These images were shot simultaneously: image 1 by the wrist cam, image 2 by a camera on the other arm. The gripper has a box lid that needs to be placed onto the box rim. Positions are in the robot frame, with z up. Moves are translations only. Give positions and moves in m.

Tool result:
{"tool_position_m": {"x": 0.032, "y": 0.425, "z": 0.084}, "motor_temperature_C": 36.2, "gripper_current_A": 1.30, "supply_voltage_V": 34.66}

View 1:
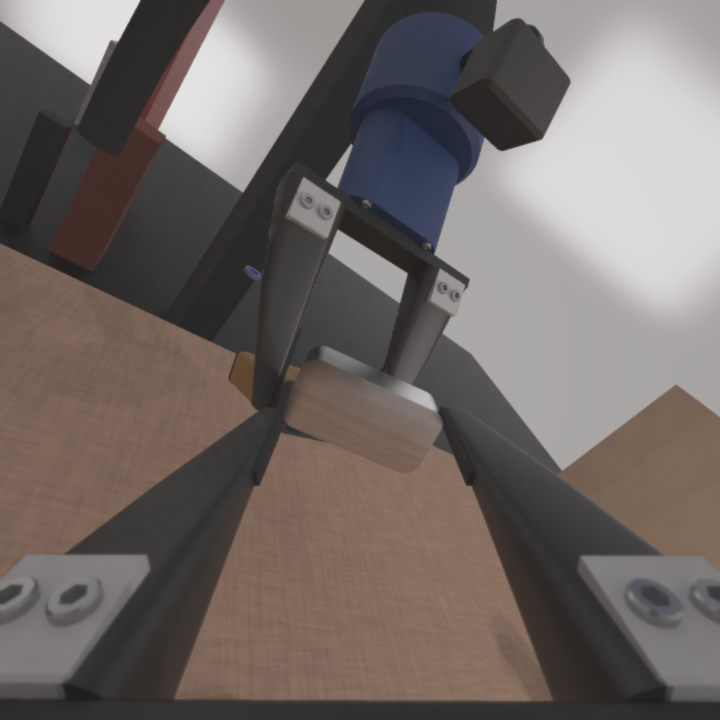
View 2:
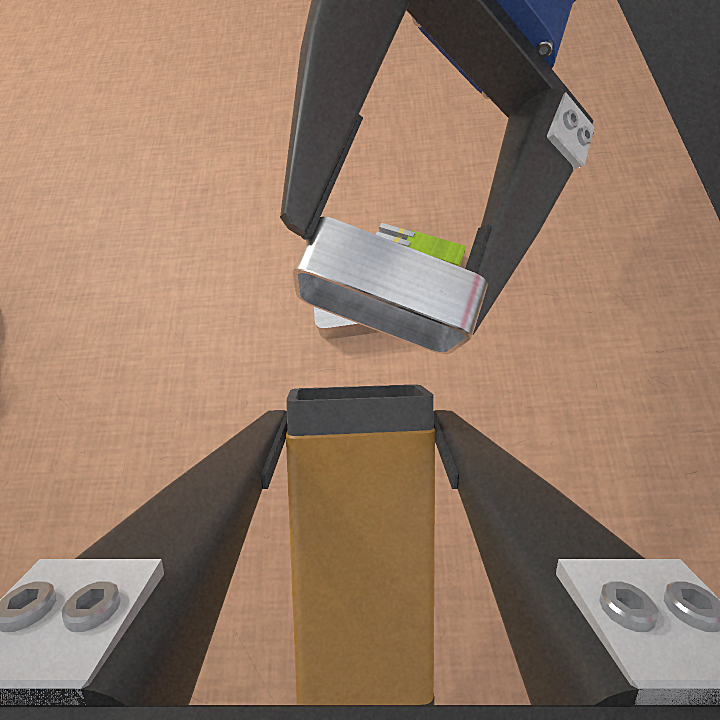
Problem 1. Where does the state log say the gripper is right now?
{"x": 0.032, "y": 0.425, "z": 0.084}

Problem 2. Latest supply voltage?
34.66 V

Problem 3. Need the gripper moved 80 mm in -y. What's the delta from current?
{"x": 0.000, "y": -0.080, "z": 0.000}
